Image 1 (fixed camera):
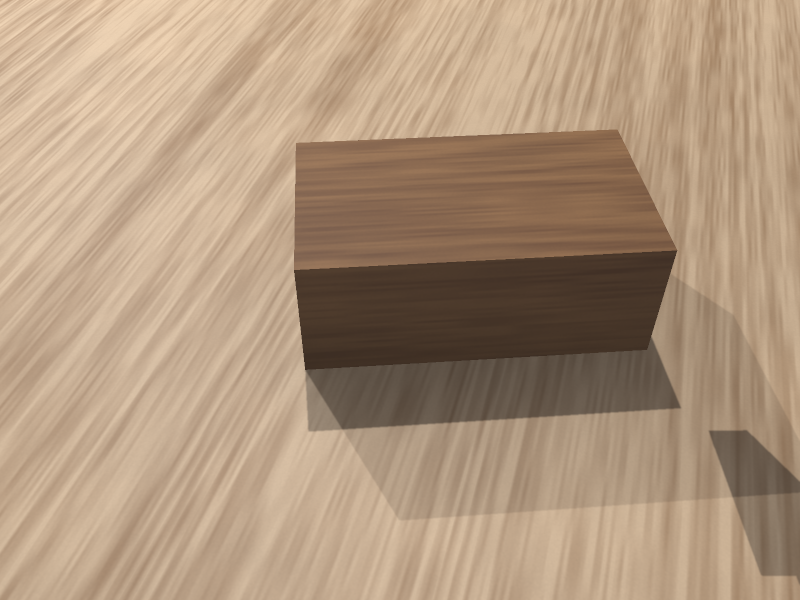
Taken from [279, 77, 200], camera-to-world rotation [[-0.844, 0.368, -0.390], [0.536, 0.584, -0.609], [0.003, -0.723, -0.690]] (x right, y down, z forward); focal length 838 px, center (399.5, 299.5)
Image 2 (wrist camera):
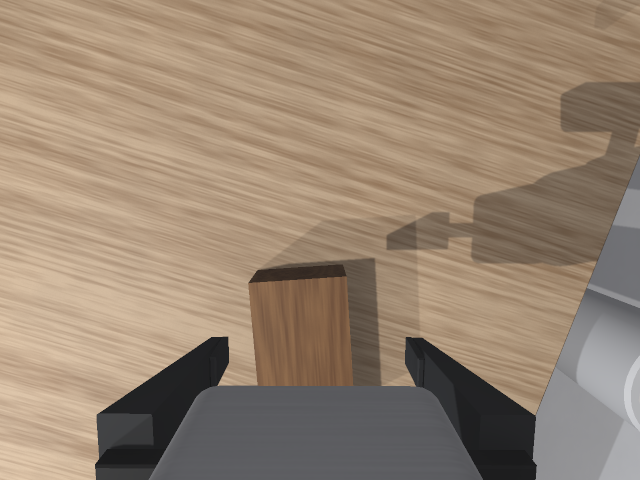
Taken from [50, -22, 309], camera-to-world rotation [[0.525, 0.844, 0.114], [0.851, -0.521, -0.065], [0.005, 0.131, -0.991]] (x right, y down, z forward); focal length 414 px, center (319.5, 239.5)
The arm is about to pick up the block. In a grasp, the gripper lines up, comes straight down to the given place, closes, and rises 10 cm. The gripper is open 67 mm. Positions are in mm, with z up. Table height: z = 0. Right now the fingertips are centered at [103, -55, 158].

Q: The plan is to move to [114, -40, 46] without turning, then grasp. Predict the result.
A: The fingers miss it, and close on air.

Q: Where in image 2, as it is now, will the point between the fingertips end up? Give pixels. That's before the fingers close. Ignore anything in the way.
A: [345, 283]

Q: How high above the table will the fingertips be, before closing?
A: 46 mm
